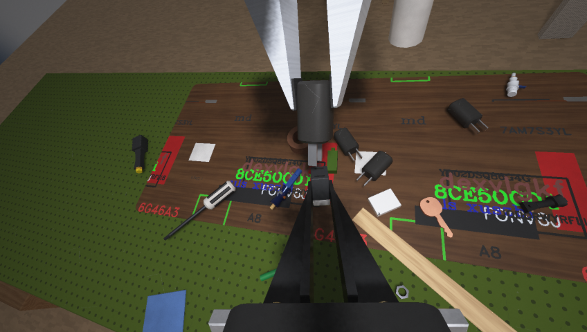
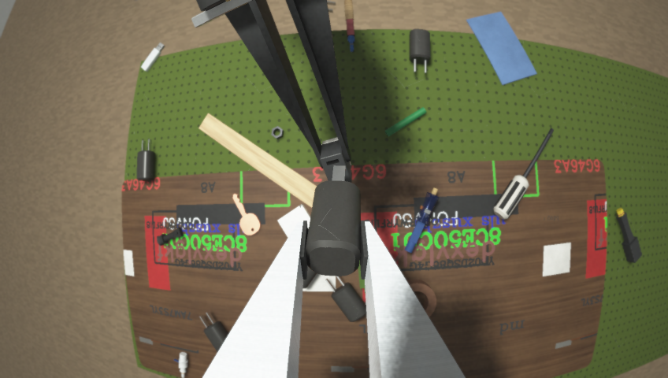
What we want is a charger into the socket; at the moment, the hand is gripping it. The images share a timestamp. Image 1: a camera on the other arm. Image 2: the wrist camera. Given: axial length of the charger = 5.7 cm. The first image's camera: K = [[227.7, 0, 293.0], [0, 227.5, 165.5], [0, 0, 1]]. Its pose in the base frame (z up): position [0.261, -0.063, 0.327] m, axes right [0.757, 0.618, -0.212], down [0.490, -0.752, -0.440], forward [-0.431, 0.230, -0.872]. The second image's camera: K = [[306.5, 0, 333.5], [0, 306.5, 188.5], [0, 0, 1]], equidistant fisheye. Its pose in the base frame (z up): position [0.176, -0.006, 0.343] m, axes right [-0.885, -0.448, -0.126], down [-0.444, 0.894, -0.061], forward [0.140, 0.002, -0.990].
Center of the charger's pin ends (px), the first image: (315, 163)
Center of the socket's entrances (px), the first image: (319, 172)
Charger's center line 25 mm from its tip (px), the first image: (315, 129)
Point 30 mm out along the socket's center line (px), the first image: (316, 134)
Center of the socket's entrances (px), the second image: (336, 171)
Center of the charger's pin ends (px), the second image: (339, 175)
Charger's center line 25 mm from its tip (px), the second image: (336, 208)
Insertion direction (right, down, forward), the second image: [0.02, -0.56, 0.83]
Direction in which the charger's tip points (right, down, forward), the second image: [0.06, -0.67, 0.74]
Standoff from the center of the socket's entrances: 8 mm
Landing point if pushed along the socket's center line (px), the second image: (339, 167)
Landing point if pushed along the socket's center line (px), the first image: (316, 173)
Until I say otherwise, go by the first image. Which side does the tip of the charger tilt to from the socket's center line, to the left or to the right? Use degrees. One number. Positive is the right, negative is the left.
-5
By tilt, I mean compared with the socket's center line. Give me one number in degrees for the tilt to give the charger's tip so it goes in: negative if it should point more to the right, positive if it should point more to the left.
-5°
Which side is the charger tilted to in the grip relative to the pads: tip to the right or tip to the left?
Left
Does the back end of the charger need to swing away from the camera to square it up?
No
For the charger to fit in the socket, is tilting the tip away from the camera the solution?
Yes
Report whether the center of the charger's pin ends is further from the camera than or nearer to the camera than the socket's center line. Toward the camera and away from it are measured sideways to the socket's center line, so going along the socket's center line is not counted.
Nearer
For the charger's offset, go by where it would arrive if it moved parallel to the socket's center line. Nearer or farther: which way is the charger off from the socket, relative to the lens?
Nearer
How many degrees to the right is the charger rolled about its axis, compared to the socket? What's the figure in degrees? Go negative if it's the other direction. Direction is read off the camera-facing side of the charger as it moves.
-18
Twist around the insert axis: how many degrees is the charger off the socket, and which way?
18°, clockwise
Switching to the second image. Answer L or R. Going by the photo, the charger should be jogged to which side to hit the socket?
L
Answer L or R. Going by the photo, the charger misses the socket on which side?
R
